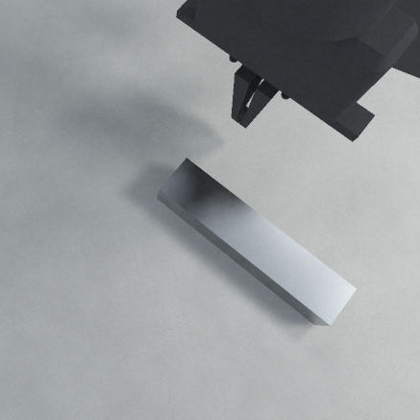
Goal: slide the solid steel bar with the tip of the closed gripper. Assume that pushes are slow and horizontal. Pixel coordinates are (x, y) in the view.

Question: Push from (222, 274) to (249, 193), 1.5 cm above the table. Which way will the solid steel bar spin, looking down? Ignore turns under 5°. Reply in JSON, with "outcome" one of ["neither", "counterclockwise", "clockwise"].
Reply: {"outcome": "clockwise"}
